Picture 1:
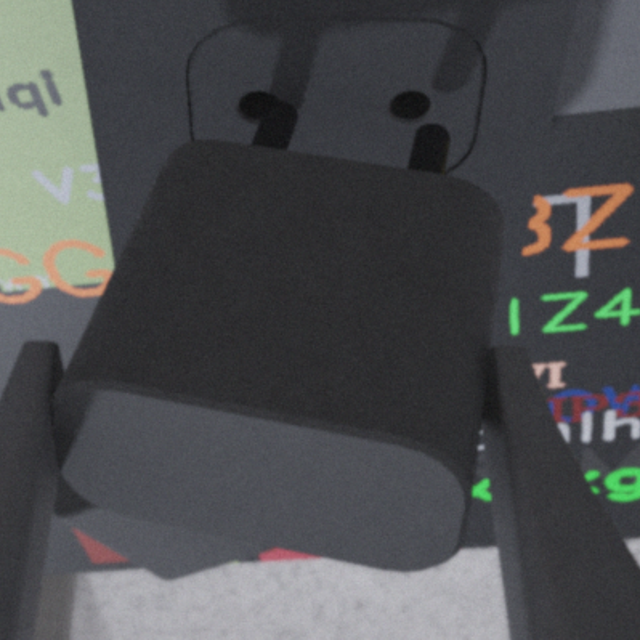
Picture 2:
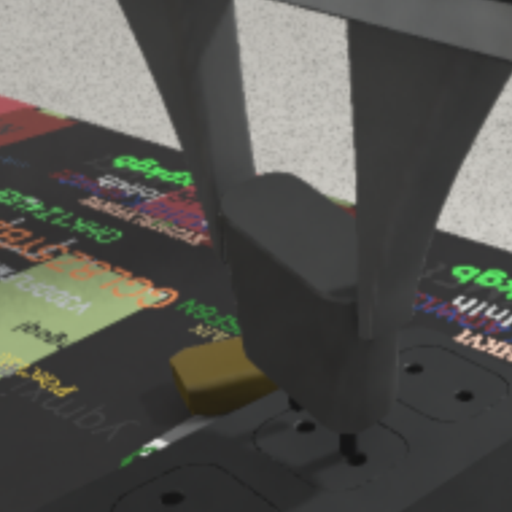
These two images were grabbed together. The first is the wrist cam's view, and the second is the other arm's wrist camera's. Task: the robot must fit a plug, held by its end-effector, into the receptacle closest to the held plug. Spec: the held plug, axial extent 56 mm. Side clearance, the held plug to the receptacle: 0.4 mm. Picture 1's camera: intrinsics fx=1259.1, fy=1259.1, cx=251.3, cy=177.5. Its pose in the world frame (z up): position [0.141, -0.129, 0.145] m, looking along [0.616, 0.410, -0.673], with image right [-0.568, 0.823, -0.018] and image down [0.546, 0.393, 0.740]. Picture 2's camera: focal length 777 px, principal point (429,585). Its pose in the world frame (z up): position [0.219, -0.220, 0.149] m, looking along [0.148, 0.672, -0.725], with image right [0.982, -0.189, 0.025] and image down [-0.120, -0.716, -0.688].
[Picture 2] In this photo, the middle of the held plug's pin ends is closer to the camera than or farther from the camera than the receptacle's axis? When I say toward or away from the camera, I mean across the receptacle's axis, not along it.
Farther
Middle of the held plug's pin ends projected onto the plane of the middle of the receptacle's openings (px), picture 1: (356,109)
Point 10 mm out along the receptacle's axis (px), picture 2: (327,407)
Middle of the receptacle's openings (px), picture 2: (330,441)
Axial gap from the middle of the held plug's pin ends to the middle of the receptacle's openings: 2.6 mm
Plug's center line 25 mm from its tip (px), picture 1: (318,256)
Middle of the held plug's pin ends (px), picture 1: (356,123)
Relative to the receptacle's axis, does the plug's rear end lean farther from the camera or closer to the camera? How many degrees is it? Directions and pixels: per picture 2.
15 degrees closer
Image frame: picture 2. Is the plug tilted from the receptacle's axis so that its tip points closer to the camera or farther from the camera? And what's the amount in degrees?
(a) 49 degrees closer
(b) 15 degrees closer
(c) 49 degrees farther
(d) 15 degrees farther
d
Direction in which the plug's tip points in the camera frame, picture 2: [-0.07, 0.48, 0.87]
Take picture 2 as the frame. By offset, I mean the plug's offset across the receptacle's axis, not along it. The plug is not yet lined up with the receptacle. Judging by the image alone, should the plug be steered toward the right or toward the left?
Toward the right
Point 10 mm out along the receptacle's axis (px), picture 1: (336,166)
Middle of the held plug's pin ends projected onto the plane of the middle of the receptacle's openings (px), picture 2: (323,437)
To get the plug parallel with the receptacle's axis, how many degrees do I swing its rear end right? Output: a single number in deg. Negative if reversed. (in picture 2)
-1
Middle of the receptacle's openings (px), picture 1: (334,107)
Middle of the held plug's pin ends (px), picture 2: (323,428)
